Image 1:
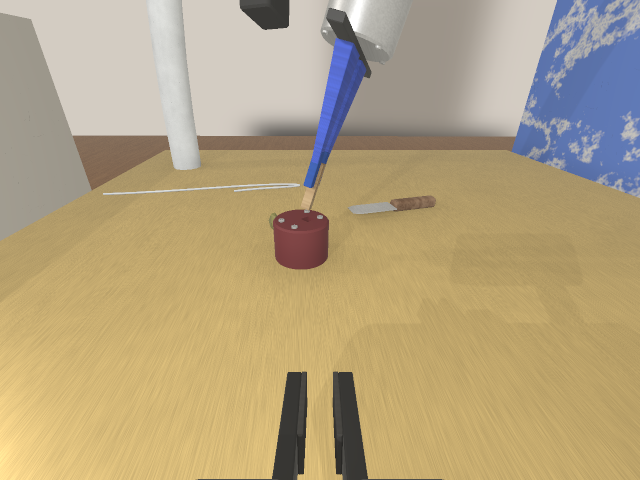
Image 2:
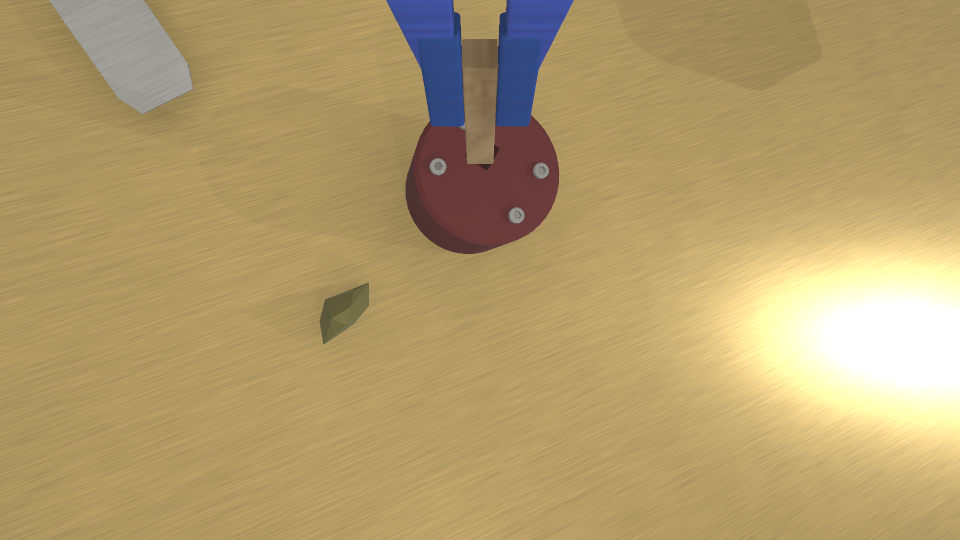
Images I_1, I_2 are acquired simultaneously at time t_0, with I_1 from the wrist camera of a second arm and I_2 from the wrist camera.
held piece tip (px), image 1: (305, 208)
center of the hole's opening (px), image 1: (307, 219)
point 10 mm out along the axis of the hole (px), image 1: (307, 208)
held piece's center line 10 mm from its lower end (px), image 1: (309, 197)
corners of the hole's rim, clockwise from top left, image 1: (300, 218), (308, 216), (315, 219), (307, 222)
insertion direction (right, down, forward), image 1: [-0.01, 0.88, 0.47]
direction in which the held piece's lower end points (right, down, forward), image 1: [-0.31, 0.89, 0.32]
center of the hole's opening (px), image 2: (482, 152)
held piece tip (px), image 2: (479, 152)
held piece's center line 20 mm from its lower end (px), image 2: (479, 112)
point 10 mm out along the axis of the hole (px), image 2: (489, 142)
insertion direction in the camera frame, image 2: [-0.23, 0.05, 0.97]
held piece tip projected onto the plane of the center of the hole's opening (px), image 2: (473, 160)
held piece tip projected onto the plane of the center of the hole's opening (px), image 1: (305, 217)

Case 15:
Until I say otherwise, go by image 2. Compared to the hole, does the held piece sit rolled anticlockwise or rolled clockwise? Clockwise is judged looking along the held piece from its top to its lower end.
anticlockwise

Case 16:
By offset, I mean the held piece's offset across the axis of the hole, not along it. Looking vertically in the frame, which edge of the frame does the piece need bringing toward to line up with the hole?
The top edge

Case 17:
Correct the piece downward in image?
No

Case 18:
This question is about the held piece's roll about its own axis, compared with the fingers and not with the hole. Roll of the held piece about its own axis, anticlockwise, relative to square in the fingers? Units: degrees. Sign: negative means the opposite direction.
1

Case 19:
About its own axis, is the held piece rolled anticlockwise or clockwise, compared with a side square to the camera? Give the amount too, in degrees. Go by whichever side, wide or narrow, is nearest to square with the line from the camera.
anticlockwise, 1 degree

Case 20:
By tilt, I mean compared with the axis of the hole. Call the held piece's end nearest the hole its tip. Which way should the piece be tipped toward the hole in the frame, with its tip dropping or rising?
rising

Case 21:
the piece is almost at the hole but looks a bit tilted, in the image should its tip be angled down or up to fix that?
its tip should be angled up.

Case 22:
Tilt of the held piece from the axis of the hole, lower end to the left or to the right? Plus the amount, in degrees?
right, 13 degrees

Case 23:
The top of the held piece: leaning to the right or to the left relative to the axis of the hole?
left

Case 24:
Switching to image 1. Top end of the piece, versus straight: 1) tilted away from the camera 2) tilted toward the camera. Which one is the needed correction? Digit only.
2
